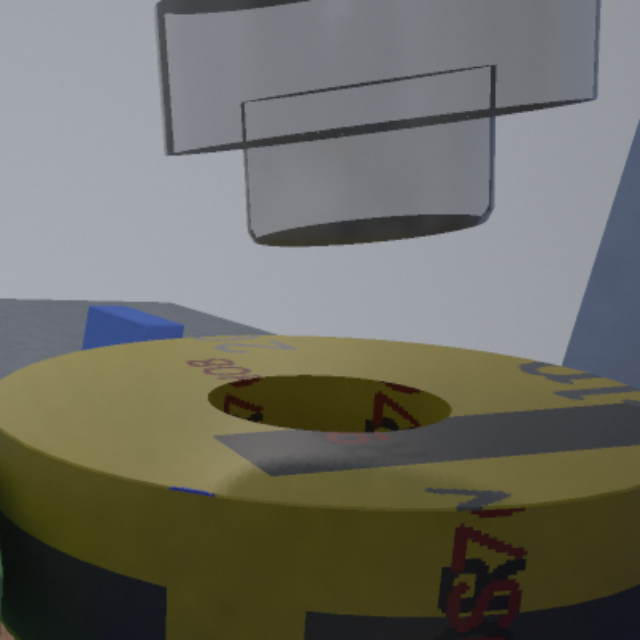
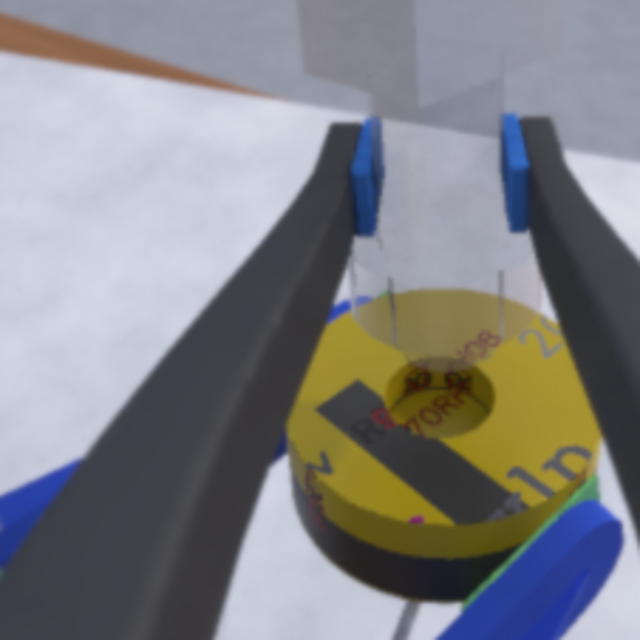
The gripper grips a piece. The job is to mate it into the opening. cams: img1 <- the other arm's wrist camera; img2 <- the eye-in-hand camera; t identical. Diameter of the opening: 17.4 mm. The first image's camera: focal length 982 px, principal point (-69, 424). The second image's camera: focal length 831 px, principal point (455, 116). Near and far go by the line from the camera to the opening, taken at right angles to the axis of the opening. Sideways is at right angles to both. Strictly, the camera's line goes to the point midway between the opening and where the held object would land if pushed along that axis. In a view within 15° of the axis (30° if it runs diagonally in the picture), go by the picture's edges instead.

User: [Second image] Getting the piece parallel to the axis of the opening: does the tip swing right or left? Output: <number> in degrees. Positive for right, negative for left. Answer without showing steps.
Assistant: -3

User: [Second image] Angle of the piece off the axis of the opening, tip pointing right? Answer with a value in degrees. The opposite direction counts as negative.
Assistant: 3
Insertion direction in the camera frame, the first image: [0.04, 0.96, 0.27]
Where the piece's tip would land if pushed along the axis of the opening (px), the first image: (351, 400)
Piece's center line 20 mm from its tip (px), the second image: (443, 216)

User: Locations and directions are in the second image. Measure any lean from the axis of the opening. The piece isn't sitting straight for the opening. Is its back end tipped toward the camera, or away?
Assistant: Away

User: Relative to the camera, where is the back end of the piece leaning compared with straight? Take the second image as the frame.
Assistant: Away from the camera
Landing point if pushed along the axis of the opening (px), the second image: (446, 403)
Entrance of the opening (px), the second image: (439, 394)
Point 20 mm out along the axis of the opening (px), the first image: (344, 130)
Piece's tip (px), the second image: (448, 337)
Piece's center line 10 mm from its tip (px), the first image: (362, 87)
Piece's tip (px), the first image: (365, 229)

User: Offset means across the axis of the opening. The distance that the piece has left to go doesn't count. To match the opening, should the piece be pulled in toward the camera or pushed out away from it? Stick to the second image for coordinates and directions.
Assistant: Pushed out

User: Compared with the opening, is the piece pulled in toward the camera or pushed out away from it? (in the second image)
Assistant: Pulled in
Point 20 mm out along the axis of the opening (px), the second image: (441, 291)
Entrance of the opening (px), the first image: (324, 400)
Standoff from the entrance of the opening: 12.9 mm
